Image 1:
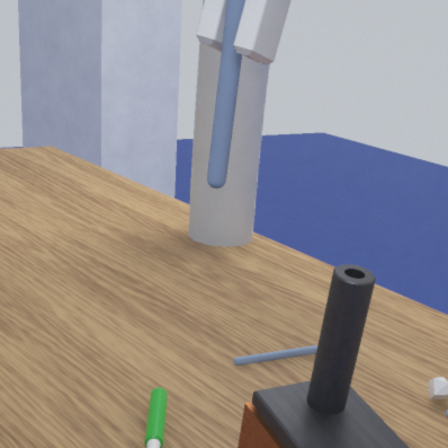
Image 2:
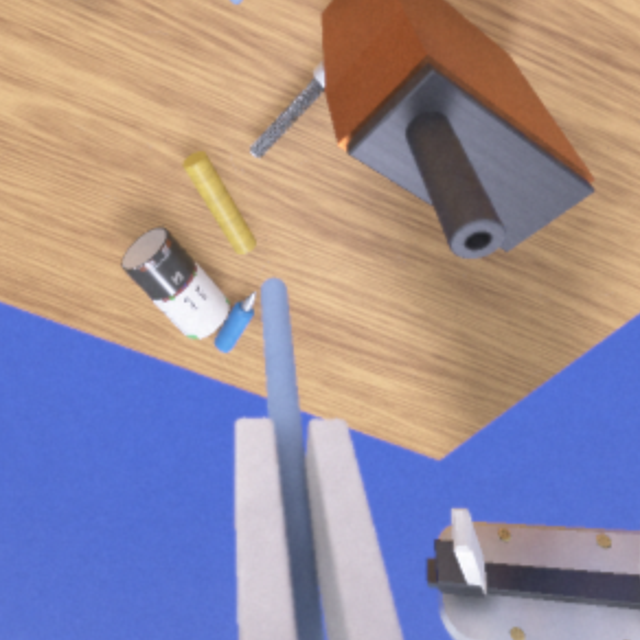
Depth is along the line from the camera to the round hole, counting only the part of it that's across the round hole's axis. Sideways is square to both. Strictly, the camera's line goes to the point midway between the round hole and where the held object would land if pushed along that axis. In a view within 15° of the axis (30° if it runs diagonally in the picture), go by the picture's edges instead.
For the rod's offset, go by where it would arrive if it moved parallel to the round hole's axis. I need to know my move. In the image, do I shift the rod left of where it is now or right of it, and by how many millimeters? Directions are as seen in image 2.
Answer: Right of it, 42.1 mm
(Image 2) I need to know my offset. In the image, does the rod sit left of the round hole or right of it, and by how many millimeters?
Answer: Left of it, 42.1 mm
